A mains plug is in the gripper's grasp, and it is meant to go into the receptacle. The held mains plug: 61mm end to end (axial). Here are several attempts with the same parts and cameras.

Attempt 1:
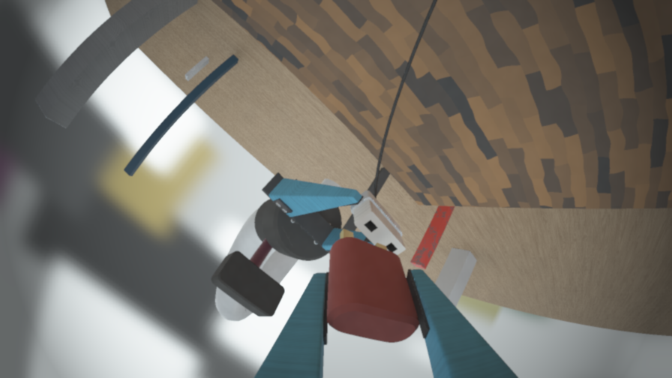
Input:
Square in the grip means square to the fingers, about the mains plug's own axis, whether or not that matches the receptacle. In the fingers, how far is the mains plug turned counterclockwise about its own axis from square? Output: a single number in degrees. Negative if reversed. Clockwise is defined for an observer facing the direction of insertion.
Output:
-27

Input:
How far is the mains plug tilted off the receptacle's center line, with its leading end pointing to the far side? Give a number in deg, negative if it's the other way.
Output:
0

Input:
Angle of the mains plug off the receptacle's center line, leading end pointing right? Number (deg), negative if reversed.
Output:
0

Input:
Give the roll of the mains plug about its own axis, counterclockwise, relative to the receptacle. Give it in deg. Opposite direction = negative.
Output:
23

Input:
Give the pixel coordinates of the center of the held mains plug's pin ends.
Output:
[363, 239]

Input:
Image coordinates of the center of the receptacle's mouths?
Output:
[381, 237]

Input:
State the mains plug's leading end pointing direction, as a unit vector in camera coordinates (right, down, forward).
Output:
[-0.01, -0.40, 0.92]

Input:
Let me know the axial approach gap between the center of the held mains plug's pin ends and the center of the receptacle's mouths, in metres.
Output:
0.008

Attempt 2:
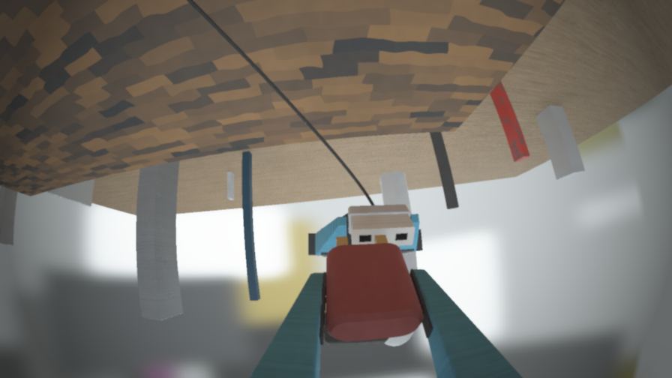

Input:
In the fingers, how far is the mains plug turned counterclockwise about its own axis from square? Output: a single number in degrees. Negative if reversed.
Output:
0

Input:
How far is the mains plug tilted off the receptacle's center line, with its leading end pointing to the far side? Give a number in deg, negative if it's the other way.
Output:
-3

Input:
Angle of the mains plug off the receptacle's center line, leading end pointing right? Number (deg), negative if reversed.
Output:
-1

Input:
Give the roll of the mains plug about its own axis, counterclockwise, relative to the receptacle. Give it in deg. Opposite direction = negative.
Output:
-1

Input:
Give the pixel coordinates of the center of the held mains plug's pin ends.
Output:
[360, 238]

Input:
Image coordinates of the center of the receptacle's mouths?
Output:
[383, 237]

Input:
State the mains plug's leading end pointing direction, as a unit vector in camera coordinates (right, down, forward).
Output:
[-0.04, -0.43, 0.90]

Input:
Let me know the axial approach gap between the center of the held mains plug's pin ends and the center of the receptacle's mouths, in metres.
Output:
0.004

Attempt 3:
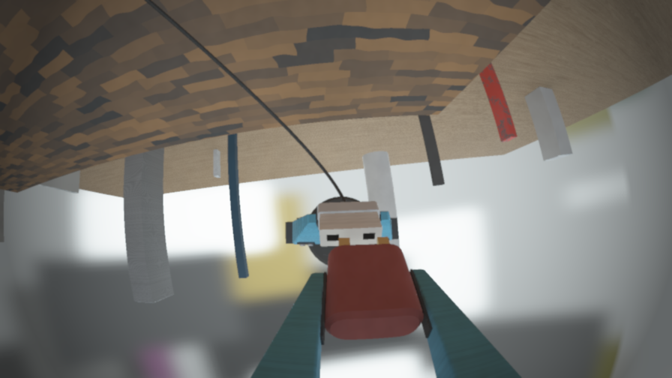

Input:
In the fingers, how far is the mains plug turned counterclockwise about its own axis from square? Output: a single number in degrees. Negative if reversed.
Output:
0

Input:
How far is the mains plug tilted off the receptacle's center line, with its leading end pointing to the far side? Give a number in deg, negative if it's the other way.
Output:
6

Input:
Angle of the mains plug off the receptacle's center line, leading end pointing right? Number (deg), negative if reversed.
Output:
2

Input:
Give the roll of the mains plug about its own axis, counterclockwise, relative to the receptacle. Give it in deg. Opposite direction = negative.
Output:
0

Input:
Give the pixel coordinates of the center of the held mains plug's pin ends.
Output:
[363, 239]

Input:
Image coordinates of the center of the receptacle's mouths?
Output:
[351, 237]

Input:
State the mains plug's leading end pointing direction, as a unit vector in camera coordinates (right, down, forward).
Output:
[-0.01, -0.40, 0.92]

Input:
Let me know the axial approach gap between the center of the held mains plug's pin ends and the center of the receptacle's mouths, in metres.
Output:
0.007

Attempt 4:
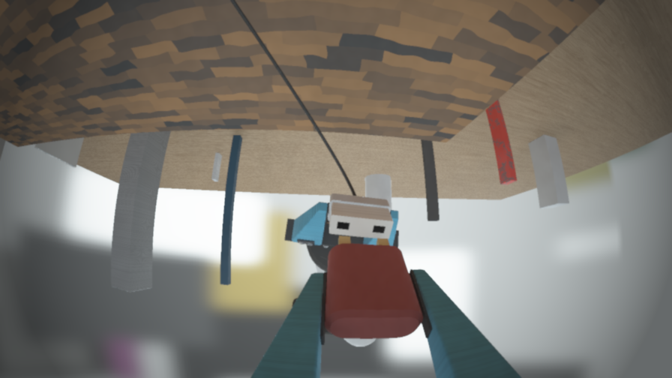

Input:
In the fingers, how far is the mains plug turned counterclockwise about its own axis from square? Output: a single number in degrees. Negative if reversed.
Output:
-6

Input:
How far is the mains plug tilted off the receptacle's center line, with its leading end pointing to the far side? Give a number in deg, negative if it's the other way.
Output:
0

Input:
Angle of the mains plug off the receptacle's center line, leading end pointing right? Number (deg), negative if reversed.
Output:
0

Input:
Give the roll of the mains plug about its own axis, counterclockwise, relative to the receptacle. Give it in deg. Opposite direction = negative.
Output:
2

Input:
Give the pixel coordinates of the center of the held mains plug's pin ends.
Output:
[363, 239]

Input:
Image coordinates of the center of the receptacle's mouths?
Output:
[361, 227]

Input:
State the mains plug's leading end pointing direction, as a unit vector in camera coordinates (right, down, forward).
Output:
[-0.01, -0.40, 0.92]

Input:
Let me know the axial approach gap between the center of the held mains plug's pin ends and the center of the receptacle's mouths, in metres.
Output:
0.010

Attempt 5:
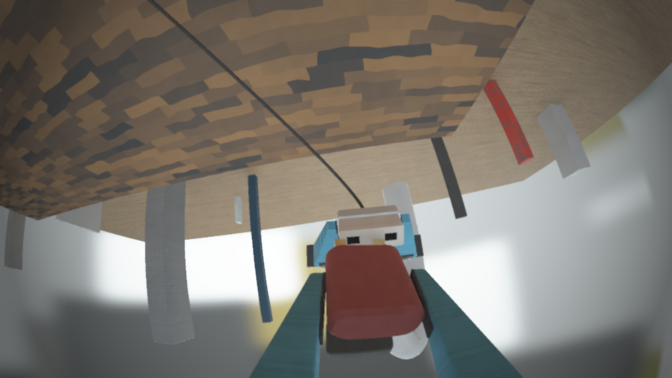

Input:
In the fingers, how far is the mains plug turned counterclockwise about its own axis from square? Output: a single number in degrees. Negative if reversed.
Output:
-4

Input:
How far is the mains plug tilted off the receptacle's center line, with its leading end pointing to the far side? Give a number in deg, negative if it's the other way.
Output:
-4

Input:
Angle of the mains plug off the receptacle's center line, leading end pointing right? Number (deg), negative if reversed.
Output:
-3

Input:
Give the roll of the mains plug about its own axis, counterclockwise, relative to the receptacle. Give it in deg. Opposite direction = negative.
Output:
-9

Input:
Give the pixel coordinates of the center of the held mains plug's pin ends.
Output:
[358, 241]

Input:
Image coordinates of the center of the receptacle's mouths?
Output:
[372, 238]

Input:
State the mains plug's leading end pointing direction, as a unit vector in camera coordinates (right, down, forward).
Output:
[-0.06, -0.37, 0.93]

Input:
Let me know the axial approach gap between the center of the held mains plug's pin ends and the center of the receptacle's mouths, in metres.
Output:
0.001

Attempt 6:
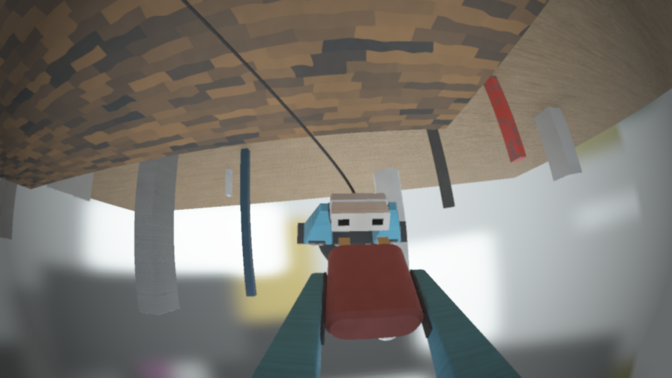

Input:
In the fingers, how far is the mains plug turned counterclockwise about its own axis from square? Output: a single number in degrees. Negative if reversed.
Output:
0

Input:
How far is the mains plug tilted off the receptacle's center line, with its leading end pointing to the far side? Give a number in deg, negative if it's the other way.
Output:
0

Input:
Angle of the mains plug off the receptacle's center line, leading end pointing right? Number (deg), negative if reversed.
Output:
0

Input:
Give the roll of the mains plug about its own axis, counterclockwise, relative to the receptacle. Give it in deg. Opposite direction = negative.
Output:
0

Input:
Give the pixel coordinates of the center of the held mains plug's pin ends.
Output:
[363, 239]

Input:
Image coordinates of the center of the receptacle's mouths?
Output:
[360, 222]

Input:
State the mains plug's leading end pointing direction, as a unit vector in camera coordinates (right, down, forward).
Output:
[-0.01, -0.40, 0.92]

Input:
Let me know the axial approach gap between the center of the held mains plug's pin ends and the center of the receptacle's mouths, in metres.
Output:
0.019

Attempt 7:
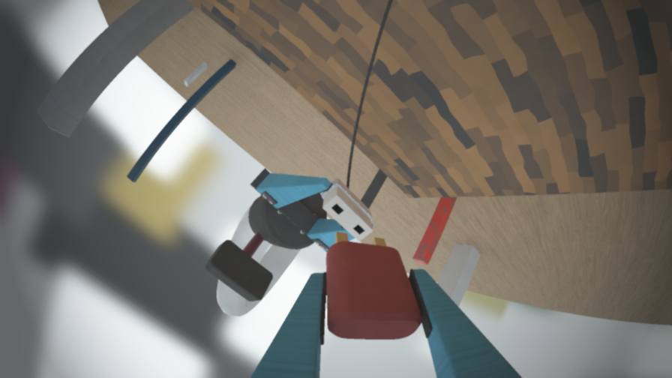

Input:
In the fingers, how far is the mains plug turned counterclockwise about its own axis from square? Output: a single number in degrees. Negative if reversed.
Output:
-14

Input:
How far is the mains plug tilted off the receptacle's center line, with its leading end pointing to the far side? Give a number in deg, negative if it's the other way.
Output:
-3

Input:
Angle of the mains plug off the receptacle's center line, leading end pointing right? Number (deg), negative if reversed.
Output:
-2

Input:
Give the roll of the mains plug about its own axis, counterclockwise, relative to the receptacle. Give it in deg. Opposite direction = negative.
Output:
34

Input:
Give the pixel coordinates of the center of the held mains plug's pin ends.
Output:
[359, 237]

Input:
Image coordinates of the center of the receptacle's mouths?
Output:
[348, 219]

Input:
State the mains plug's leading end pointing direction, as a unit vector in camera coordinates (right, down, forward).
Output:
[-0.06, -0.44, 0.89]

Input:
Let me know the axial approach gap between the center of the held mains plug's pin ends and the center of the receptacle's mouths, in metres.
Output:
0.028

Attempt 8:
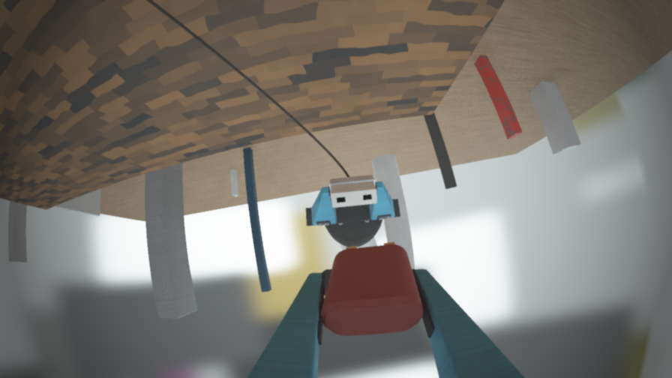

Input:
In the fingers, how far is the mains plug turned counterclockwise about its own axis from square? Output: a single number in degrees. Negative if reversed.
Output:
8

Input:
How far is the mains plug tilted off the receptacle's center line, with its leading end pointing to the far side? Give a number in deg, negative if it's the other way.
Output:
13

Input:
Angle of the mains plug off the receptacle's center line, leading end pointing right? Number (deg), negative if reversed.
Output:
5

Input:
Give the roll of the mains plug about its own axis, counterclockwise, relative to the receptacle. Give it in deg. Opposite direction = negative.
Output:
4

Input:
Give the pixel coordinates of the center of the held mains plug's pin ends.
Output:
[370, 247]

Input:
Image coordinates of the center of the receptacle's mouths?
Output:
[354, 198]

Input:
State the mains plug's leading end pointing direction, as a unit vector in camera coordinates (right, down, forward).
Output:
[0.09, -0.24, 0.97]

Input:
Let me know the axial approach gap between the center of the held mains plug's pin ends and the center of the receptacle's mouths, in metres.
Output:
0.069
